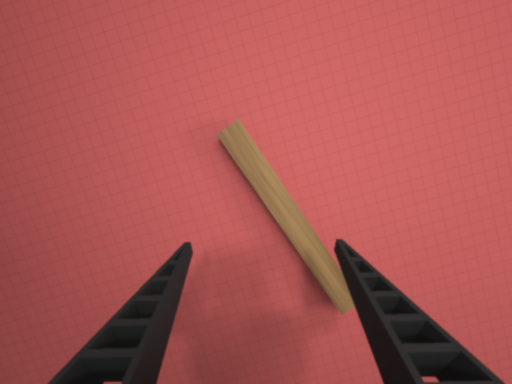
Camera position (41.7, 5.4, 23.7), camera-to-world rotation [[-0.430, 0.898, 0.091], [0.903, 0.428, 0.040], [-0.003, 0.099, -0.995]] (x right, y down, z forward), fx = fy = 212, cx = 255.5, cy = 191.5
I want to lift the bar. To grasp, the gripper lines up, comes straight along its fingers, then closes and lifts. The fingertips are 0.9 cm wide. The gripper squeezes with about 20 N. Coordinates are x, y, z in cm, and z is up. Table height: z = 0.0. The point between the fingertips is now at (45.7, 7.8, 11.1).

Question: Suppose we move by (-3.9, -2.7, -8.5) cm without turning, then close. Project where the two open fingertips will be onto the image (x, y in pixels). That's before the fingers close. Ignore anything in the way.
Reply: (209, 171) and (298, 169)

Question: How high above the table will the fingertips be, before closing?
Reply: 2.6 cm

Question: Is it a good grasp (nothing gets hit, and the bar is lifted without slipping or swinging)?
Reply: No.
